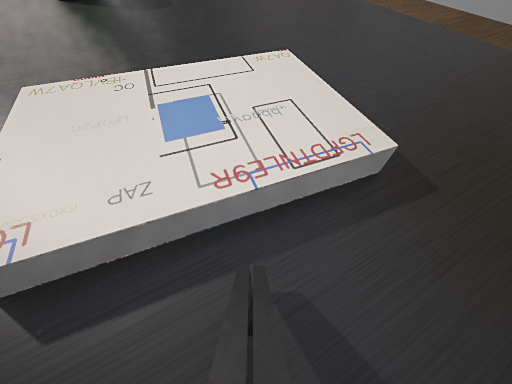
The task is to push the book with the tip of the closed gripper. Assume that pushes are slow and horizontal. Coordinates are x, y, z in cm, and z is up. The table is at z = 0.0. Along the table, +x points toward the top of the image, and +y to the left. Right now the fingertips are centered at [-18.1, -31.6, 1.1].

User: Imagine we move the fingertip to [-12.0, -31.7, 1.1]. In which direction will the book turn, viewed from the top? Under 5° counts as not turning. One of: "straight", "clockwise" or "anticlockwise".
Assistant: anticlockwise

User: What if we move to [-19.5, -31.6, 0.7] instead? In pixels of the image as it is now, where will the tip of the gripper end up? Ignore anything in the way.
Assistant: [250, 307]
